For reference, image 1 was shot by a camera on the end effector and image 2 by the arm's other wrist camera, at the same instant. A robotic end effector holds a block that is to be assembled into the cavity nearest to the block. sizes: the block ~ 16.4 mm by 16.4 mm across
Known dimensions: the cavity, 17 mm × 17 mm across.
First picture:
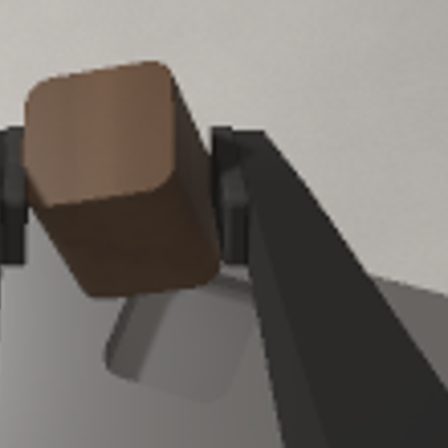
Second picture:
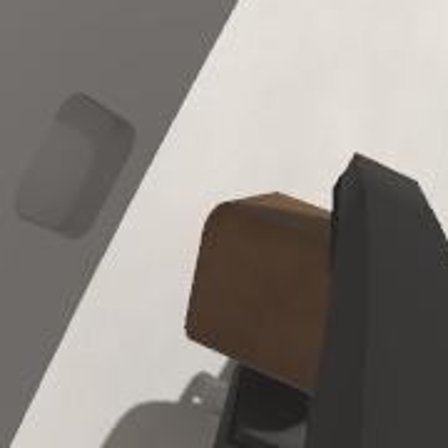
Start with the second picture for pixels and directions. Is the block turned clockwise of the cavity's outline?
No.
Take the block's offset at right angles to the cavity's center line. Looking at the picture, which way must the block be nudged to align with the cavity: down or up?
Up
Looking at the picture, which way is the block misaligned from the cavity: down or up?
Down
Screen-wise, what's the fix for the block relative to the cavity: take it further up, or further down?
Take it further up on the screen.
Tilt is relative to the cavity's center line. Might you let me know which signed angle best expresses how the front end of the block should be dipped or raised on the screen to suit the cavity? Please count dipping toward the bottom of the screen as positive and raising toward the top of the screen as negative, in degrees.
-5°
